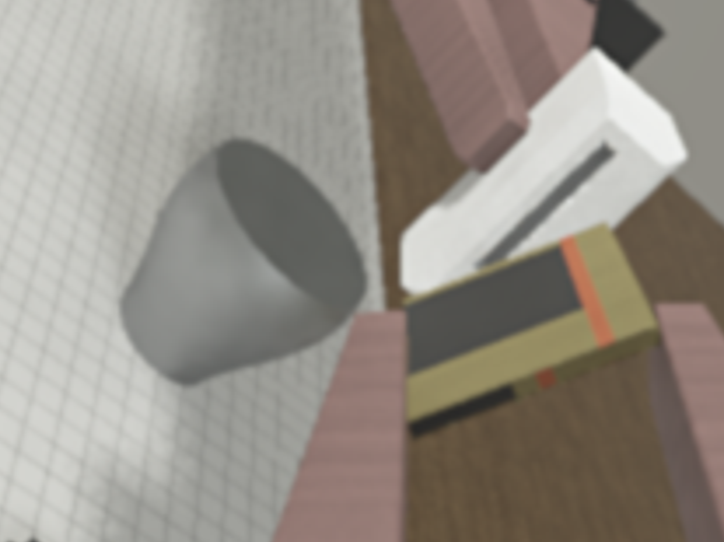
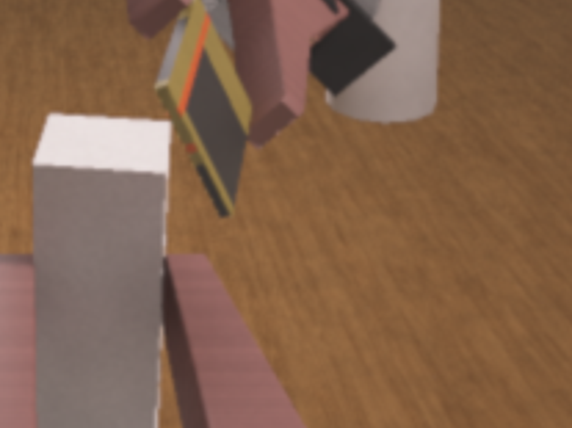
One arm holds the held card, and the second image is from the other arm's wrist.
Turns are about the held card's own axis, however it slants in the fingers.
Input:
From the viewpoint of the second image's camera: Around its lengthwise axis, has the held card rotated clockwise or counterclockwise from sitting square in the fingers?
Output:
Clockwise

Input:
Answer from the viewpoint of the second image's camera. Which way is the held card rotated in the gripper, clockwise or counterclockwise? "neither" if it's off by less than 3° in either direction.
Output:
Clockwise

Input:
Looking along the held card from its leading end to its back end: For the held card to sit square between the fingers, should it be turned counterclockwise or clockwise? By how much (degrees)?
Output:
20° counterclockwise

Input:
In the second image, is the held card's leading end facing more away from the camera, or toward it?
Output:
Toward

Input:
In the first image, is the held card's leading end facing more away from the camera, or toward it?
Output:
Away

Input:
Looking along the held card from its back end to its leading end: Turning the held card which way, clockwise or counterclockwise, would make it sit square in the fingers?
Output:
Clockwise
